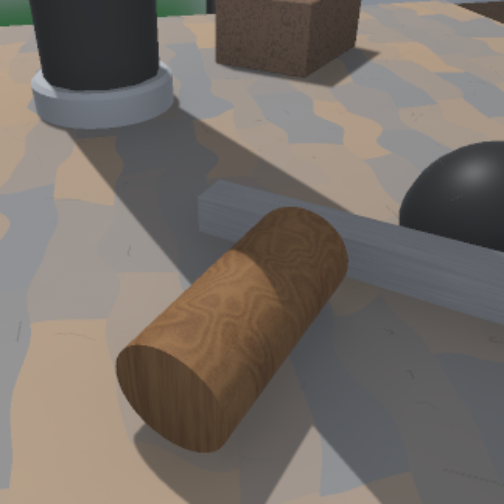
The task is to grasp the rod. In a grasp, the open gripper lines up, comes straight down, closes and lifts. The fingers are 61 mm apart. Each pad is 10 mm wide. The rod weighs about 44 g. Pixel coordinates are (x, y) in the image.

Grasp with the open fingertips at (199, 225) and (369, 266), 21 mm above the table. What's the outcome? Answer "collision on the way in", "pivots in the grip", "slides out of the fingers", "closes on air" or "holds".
holds
